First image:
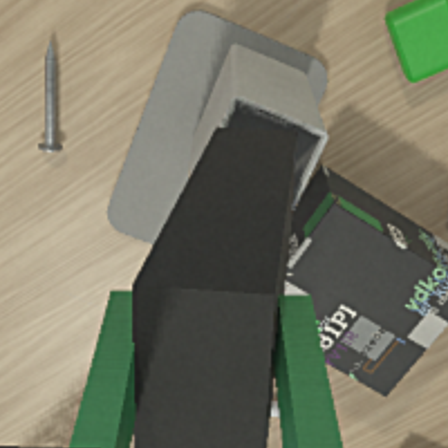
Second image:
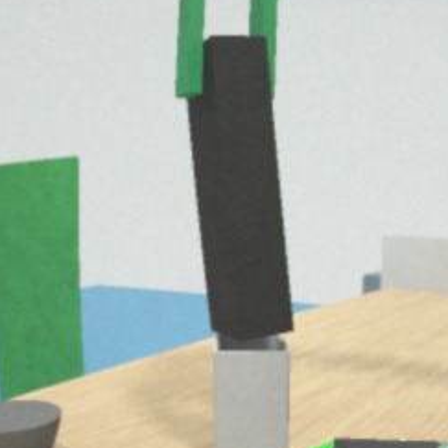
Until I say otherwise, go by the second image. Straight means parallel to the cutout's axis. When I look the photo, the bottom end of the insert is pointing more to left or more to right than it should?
right
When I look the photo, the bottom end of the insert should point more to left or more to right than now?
left
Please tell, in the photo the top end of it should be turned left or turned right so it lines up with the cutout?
right
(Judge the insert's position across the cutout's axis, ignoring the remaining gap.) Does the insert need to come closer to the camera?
No.
